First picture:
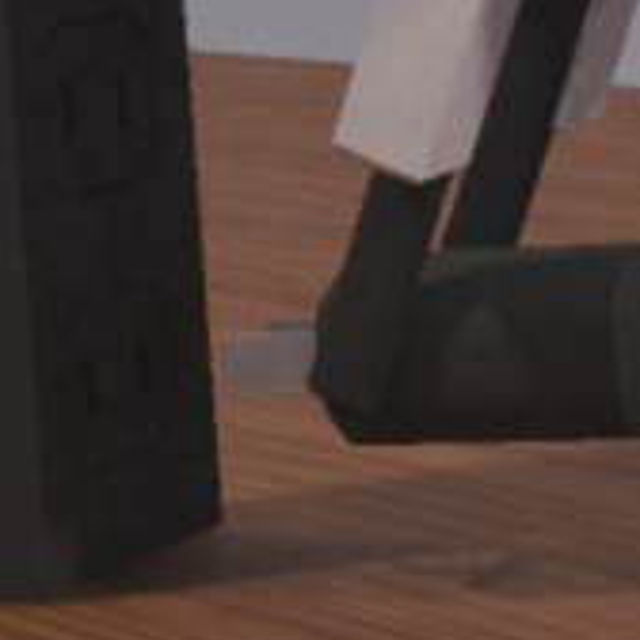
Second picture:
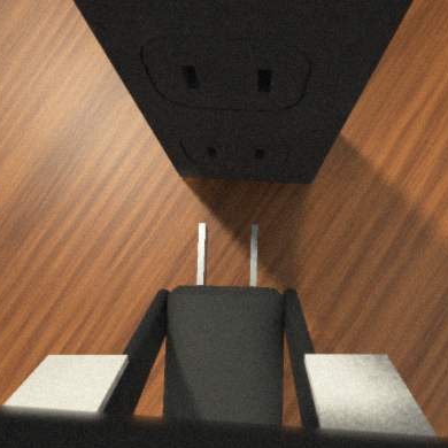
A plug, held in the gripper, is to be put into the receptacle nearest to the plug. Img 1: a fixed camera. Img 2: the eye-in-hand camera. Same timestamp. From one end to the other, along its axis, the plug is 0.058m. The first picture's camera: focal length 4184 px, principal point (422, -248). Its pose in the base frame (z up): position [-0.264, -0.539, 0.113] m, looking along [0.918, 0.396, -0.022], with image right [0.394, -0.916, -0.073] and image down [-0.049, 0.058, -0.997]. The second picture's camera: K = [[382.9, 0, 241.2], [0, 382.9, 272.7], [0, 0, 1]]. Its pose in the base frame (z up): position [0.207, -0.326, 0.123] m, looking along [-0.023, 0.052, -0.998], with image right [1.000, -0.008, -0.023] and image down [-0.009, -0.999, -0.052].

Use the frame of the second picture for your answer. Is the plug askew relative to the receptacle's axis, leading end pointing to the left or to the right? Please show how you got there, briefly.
Leading end at (229, 225)
30 mm back along its center line: (225, 346)
If it were straight, that would be at (221, 346)
The difference has a component of 4.3 px to the right
At about 4.09 px/mm, that's 4.3 / 4.09 = 1.1 mm
Its rear end leans asin(1.1 / 30) = 2° that way, so its leading end points to the left
Answer: Left

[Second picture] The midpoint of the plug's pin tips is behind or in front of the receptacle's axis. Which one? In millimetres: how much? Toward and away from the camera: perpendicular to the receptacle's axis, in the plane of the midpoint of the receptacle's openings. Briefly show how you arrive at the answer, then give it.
The second picture: leading end at (229, 225), receptacle at (235, 153)
The first picture: leading end at (248, 352), receptacle at (116, 375)
Let g be the gap along the axis, d the offset away from the second picture's camera, and s the offset to the right in the second picture
s ≈ -0.4 mm
In the second picture it looks 17.3 mm out along the axis: 0.94 g + 0.35 d = 17.3
In the first picture it looks -3.1 mm across the axis (down is positive): 0.99 d - 0.13 s = -3.1
Solving: g = 19.6 mm, d = -3.2 mm
Answer: 3.2 mm in front

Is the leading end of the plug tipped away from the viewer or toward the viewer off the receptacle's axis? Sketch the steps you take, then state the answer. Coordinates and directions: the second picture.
Leading end at (229, 225)
30 mm back along its center line: (225, 346)
If it were straight, that would be at (221, 346)
The difference has a component of 0.7 px toward the viewer
At about 0.58 px/mm, that's 0.7 / 0.58 = 1.2 mm
Its rear end leans asin(1.2 / 30) = 2° that way, so its leading end points away from the viewer
Answer: Away

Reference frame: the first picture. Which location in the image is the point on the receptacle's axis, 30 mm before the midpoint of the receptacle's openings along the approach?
(323, 378)

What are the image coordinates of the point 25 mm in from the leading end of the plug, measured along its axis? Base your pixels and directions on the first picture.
(429, 346)

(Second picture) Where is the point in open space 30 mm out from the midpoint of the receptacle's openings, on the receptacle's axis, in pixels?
(227, 267)

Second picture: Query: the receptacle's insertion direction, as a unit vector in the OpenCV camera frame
[0.06, -1.00, 0.05]

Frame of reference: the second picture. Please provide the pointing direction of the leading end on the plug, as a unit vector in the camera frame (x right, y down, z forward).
[0.03, -1.00, 0.09]

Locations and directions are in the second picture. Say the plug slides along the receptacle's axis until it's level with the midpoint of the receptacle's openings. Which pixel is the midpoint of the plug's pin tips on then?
(234, 148)

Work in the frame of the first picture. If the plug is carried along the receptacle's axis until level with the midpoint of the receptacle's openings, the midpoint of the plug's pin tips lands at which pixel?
(114, 350)
